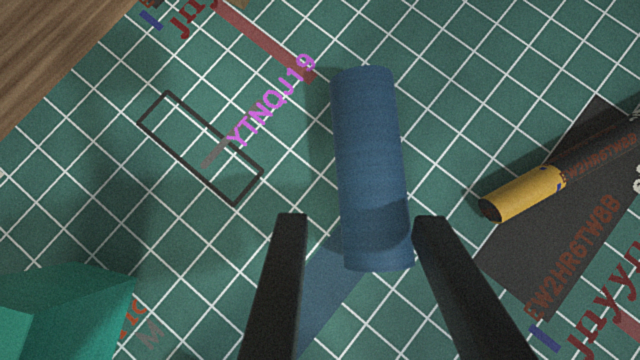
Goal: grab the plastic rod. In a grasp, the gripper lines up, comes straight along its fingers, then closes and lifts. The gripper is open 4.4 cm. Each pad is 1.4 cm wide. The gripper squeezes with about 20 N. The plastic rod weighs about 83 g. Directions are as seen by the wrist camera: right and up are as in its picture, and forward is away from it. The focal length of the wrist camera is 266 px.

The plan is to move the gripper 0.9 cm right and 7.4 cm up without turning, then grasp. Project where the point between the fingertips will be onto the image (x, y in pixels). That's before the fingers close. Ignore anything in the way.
[380, 52]

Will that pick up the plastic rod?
No
